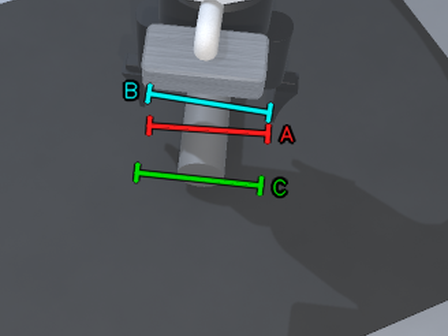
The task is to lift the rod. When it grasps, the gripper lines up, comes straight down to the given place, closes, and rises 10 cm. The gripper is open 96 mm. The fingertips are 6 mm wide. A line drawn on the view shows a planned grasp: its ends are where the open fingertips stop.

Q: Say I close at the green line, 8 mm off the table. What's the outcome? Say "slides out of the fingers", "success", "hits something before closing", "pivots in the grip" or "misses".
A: success
